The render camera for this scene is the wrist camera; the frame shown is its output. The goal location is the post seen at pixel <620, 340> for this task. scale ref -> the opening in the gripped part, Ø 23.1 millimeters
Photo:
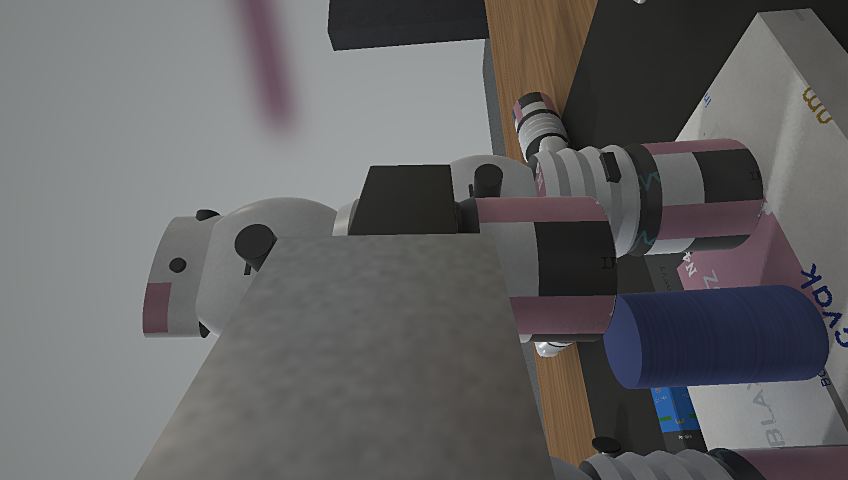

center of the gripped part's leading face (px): (587, 267)
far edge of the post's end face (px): (603, 338)
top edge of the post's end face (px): (614, 294)
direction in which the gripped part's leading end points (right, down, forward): [1.00, -0.02, -0.02]
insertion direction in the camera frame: [1.00, -0.06, -0.04]

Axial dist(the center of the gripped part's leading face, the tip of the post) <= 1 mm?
no
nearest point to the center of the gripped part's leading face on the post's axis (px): (578, 342)
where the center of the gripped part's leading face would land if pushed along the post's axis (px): (632, 265)
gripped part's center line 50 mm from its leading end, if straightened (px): (353, 282)

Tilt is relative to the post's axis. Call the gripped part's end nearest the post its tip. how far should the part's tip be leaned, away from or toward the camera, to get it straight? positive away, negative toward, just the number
-1.5°

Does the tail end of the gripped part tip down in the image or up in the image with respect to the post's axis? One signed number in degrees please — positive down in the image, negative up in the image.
-2.5

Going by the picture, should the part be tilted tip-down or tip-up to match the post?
tip-up

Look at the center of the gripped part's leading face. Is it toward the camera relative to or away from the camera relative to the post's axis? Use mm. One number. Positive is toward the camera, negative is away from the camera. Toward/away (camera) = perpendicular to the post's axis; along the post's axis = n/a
+12.2

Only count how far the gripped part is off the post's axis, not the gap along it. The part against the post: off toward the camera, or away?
toward the camera

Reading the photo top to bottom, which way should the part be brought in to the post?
Toward the bottom
